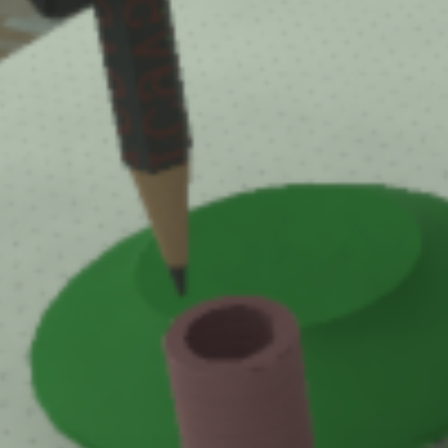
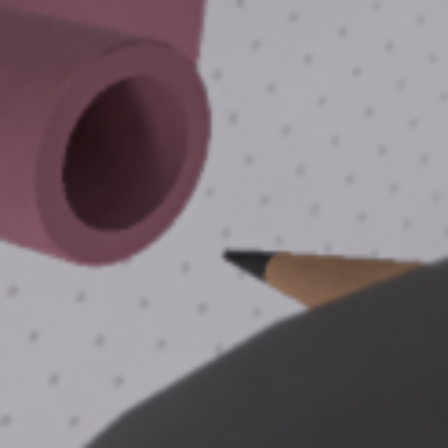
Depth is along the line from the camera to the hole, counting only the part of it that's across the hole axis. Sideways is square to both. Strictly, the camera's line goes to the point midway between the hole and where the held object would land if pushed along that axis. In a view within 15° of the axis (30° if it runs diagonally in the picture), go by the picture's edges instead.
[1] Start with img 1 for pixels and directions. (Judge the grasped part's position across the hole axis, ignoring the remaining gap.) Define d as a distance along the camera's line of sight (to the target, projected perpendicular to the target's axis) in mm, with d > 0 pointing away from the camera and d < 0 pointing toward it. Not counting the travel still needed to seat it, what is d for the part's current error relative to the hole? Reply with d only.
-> -3.6
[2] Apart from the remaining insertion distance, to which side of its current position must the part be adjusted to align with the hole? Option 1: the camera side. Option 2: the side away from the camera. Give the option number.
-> 2
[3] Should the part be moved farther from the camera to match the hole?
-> Yes
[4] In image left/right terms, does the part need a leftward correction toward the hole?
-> No
